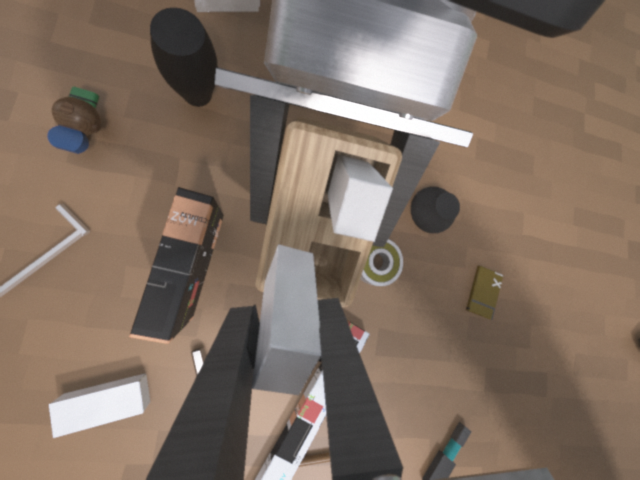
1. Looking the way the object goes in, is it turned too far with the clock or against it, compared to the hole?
With it
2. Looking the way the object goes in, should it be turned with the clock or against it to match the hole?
Against it
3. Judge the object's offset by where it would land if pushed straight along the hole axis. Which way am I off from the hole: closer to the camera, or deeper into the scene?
Closer to the camera.
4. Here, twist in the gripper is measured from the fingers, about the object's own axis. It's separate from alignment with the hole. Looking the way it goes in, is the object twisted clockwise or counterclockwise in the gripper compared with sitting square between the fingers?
It's twisted clockwise in the gripper.
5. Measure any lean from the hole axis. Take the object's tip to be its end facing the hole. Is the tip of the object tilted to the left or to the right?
The tip is tilted to the left.
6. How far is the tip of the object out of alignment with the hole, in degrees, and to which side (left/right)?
3 degrees, left
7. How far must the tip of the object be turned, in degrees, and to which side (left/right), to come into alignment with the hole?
3 degrees, right
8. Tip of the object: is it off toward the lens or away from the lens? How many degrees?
Toward the lens, 8°
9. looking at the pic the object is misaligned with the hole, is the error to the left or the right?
to the left
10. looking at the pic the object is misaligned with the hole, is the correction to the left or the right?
to the right
